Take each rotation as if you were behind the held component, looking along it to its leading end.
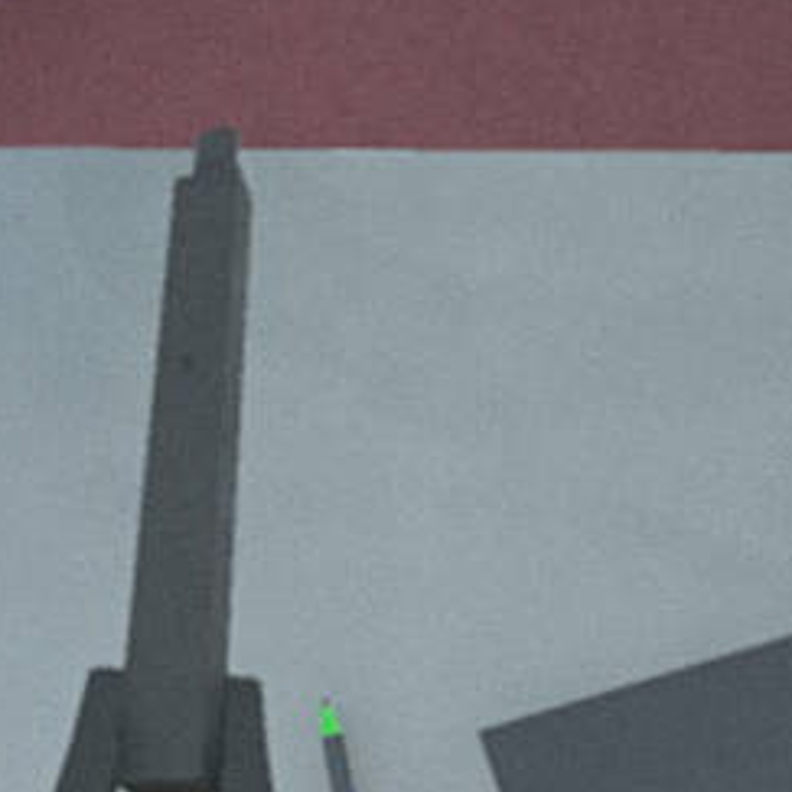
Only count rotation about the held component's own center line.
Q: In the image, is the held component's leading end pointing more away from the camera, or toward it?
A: away

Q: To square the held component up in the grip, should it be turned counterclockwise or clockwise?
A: clockwise
